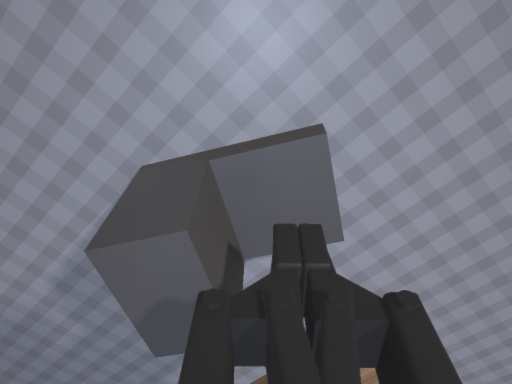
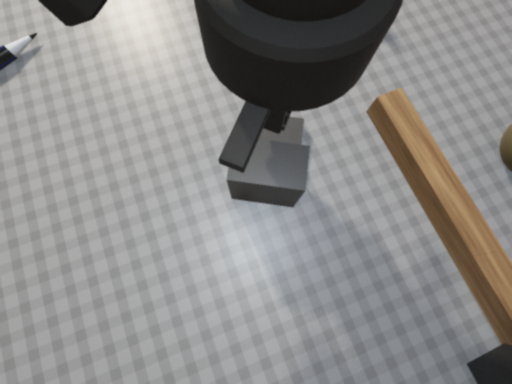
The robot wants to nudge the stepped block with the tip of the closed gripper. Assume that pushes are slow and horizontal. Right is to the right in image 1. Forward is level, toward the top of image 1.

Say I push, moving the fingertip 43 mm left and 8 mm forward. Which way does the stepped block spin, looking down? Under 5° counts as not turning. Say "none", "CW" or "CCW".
CCW

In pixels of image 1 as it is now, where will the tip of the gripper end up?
(154, 225)

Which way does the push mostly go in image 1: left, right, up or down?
left

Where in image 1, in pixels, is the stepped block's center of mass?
(207, 235)

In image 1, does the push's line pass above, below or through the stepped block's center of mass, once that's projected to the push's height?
Above it
